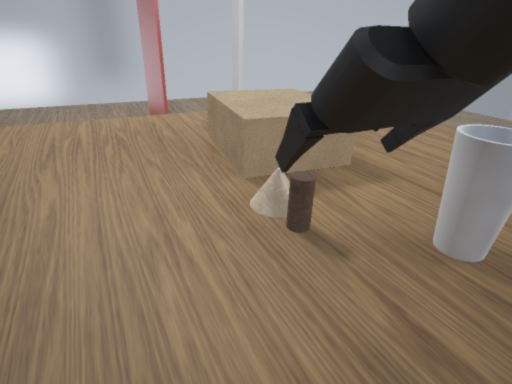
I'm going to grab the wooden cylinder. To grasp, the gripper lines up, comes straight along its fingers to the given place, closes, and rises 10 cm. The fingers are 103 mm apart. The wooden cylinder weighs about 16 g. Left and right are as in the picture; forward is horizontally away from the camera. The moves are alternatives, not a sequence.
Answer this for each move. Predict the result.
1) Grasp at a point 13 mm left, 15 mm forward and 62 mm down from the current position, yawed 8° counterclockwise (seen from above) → The fingers miss it, and close on air.
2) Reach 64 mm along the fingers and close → It's held firmly, and lifts cleanly.
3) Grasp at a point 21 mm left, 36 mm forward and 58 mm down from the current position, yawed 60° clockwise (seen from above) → It's held firmly, and lifts cleanly.
